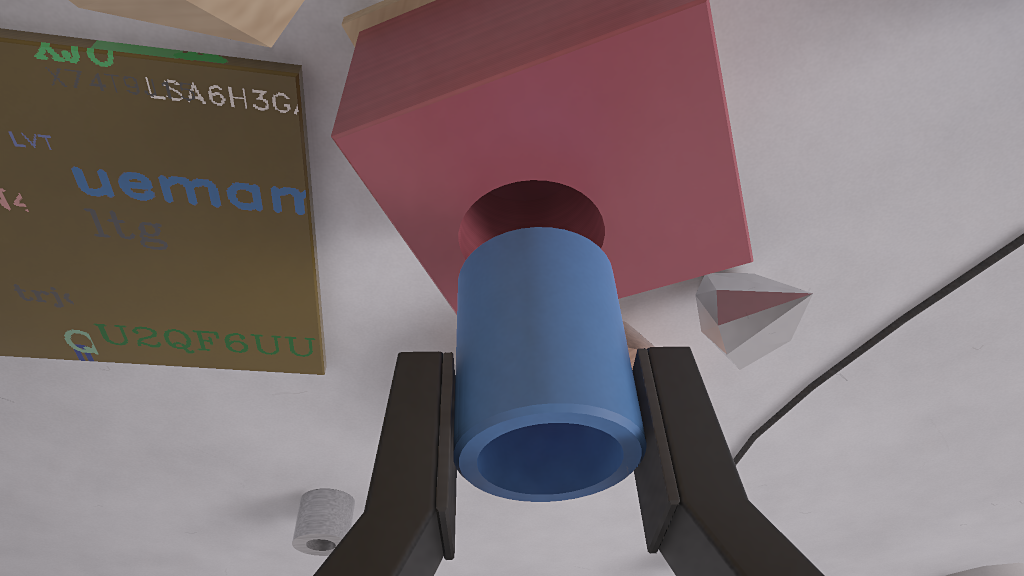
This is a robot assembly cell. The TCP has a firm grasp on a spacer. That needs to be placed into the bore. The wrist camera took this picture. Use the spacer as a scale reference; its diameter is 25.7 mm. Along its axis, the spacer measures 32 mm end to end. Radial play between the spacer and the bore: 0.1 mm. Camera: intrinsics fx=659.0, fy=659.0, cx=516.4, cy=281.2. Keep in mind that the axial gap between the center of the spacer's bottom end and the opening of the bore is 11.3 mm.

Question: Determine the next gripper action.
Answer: It's lined up and straight, so push it straight in.
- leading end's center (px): (535, 284)
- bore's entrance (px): (531, 238)
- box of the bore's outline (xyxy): [458, 180, 604, 288]
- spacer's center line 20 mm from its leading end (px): (544, 385)
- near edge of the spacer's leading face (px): (531, 227)
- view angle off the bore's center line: 43 deg
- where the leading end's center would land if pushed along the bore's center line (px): (532, 238)
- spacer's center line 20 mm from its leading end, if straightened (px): (543, 385)
